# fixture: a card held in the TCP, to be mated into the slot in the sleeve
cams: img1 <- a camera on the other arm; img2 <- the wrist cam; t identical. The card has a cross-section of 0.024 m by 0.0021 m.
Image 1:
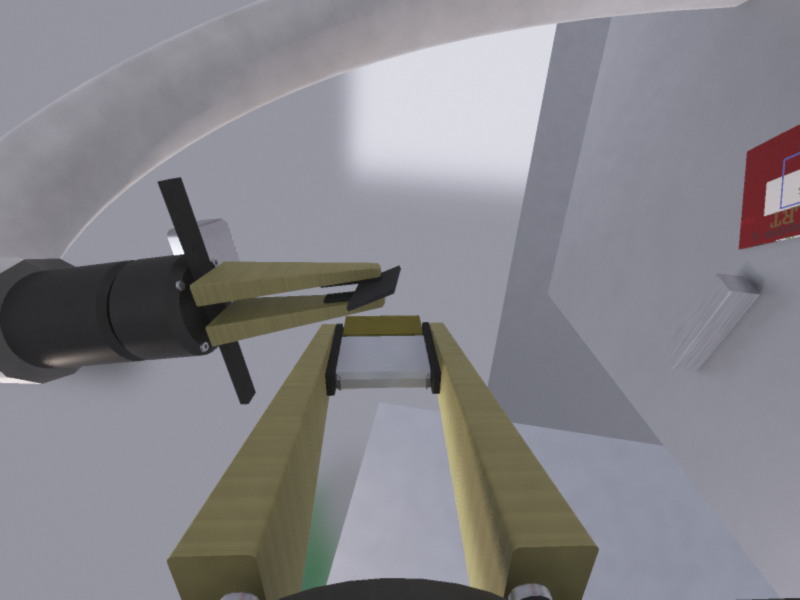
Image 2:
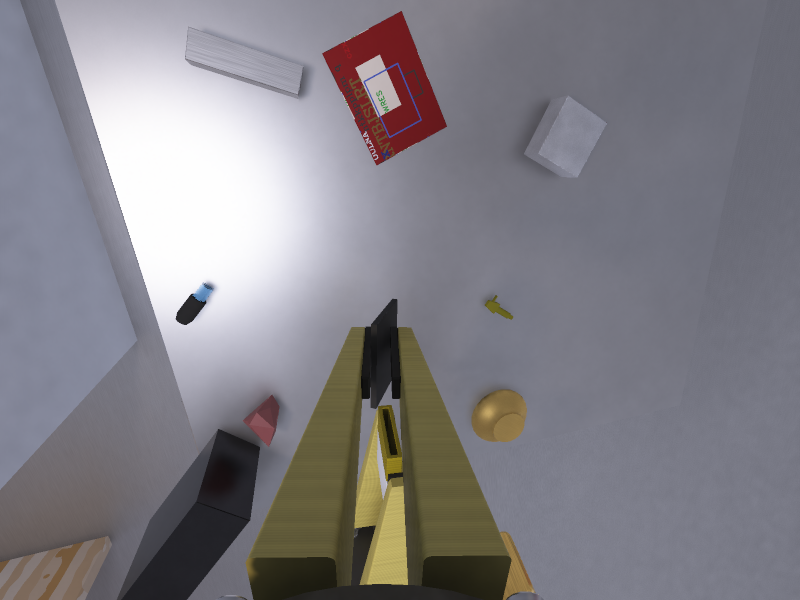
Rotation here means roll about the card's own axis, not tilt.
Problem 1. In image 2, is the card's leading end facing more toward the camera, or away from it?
away

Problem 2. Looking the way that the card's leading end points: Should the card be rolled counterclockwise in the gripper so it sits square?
yes

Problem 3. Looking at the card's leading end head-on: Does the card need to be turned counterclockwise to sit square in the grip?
no

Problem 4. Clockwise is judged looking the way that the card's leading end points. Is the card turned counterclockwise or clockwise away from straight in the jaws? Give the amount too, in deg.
clockwise, 18°

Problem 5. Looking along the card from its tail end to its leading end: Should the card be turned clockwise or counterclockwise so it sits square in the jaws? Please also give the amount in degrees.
counterclockwise, 18°
